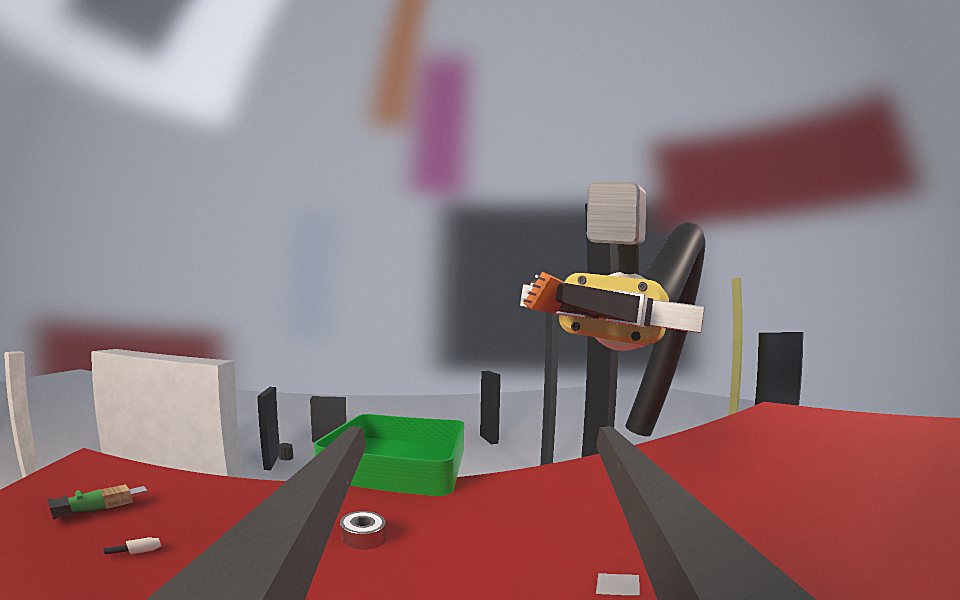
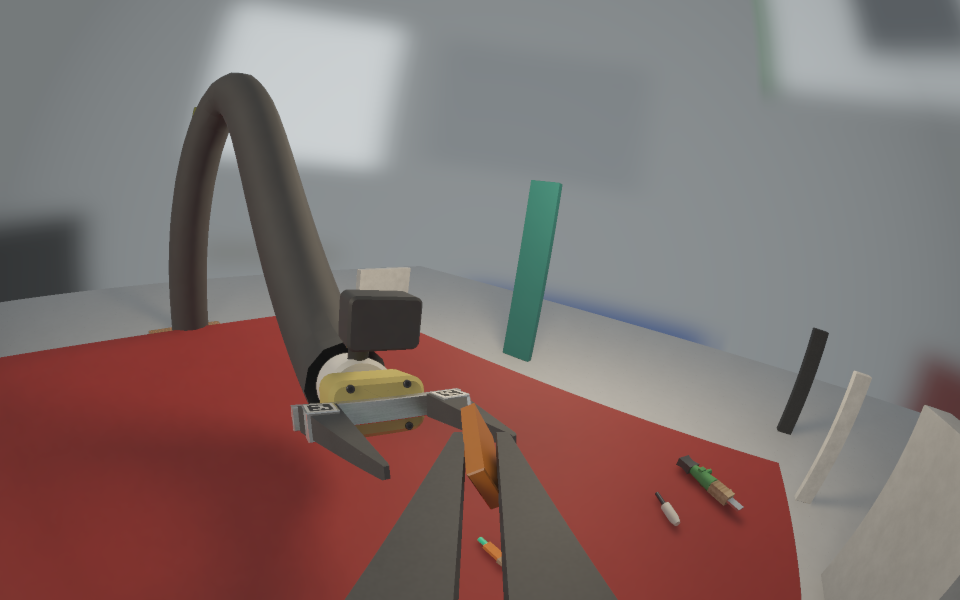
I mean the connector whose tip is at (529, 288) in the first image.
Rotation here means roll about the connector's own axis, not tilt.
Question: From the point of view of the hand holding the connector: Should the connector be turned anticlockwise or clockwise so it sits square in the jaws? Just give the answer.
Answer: clockwise
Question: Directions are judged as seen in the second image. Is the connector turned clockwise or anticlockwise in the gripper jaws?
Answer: anticlockwise
